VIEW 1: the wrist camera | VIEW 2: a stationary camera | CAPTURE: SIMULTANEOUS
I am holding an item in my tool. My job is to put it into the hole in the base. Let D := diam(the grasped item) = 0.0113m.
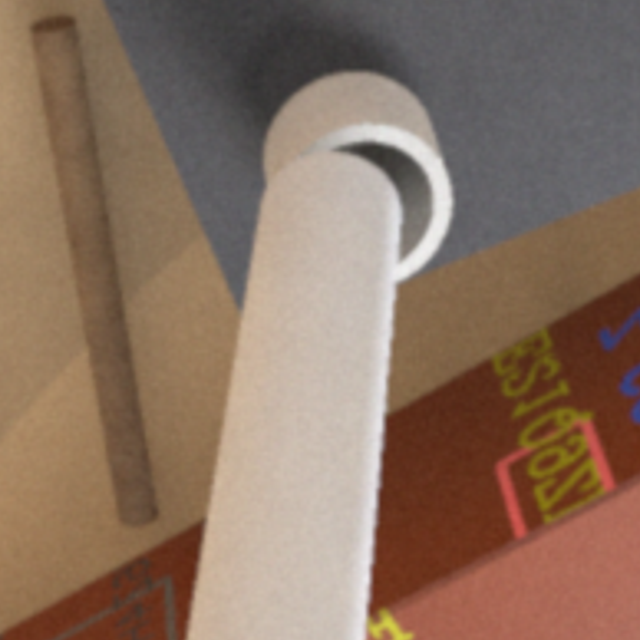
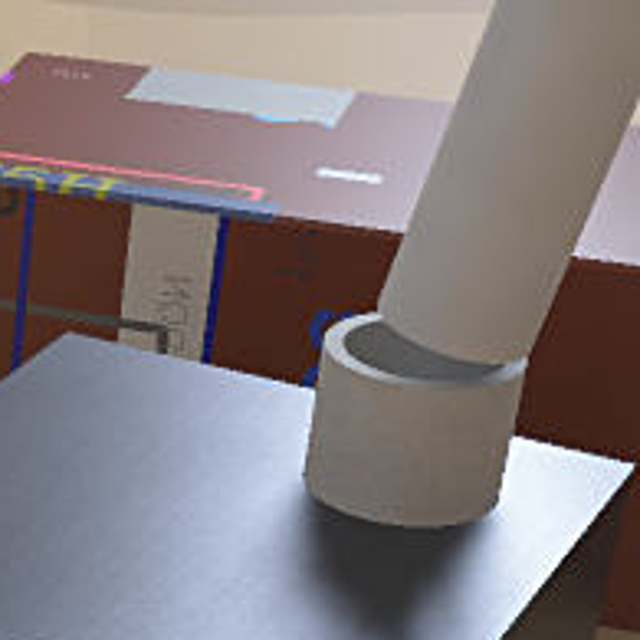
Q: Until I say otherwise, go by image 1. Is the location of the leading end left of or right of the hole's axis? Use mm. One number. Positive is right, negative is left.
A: -2.6

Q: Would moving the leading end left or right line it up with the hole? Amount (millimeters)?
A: 2.6 mm right

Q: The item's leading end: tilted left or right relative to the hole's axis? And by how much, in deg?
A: 10° right

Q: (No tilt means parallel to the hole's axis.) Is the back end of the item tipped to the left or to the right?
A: left

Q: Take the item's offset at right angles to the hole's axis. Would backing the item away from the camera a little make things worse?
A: No

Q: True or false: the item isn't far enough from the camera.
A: True

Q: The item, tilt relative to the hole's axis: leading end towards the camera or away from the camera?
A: Towards
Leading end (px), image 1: (330, 215)
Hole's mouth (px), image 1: (362, 209)
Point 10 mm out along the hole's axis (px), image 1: (375, 263)
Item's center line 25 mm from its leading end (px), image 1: (307, 394)
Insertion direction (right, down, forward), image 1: [0.00, -0.63, 0.78]
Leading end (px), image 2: (453, 326)
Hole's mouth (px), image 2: (424, 349)
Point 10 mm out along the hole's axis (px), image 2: (448, 220)
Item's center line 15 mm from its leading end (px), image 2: (533, 132)
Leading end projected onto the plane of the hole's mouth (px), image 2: (446, 365)
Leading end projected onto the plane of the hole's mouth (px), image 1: (326, 199)

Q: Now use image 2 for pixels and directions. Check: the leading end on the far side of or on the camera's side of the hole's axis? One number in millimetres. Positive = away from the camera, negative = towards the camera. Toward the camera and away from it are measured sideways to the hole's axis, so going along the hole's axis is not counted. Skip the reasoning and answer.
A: -2.6

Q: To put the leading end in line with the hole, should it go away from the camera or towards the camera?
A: Away
